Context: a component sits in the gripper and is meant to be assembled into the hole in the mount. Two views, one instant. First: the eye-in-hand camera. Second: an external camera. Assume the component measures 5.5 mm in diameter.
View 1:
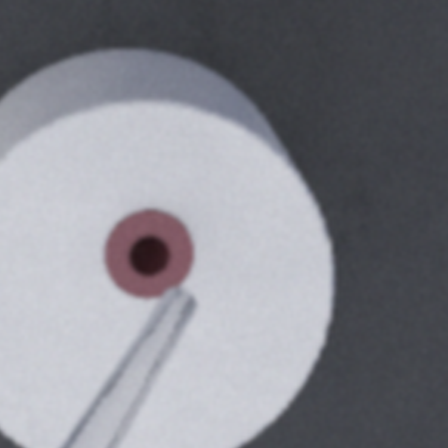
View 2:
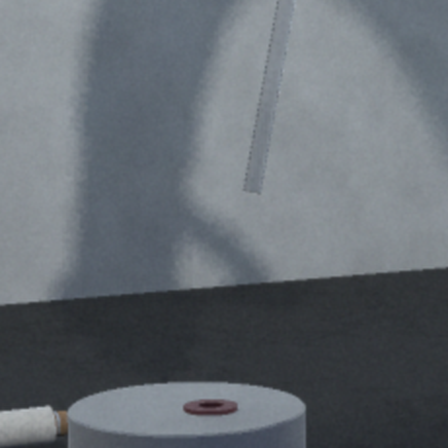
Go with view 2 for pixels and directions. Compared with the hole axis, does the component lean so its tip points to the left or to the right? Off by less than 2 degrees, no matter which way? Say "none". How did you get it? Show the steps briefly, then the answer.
Tip at x=251, y=191
50 mm back along its center line: x=281, y=28
If it were straight, that would be at x=249, y=21
The difference has a component of 32.2 px to the right
At about 3.37 px/mm, that's 32.2 / 3.37 = 9.6 mm
Its back end leans asin(9.6 / 50) = 11° that way, so its tip points to the left
Answer: left

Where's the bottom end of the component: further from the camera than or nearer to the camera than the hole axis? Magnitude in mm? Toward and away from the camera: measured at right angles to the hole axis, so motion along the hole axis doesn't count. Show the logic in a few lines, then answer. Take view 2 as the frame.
View 2: tip at x=251, y=191, hole at x=210, y=405
View 1: tip at x=178, y=305, hole at x=149, y=256
Let g be the gap along the axis, d the offset away from view 2's camera, and s the offset to the right in view 2
s ≈ 13.2 mm
In view 2 it looks 62.9 mm out along the axis: 0.98 g + 0.22 d = 62.9
In view 1 it looks 2.1 mm across the axis (right is positive): -0.99 d - 0.12 s = 2.1
Solving: g = 65.0 mm, d = -3.7 mm
Answer: 3.7 mm nearer

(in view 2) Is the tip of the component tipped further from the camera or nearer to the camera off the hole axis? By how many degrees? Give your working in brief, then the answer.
If it were straight, the component would be seen about 85° from end-on
It's seen about 96° from end-on
Its back end leans 96 - 85 = 11° further from the camera, so its tip points nearer to the camera
Answer: 11 degrees nearer

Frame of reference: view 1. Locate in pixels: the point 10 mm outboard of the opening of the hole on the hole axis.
x=154, y=273

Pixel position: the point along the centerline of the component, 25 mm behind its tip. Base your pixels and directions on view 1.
x=150, y=349

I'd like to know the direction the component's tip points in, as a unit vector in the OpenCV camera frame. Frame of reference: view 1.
[0.25, -0.35, 0.90]

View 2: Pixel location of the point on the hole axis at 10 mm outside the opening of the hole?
x=210, y=372

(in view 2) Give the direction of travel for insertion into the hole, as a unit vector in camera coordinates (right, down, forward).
[0.01, 0.99, 0.12]

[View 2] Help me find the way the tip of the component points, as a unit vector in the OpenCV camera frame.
[-0.18, 0.98, -0.07]

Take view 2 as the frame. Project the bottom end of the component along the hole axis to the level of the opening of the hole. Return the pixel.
x=254, y=407

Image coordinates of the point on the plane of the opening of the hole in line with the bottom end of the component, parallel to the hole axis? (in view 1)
x=141, y=182
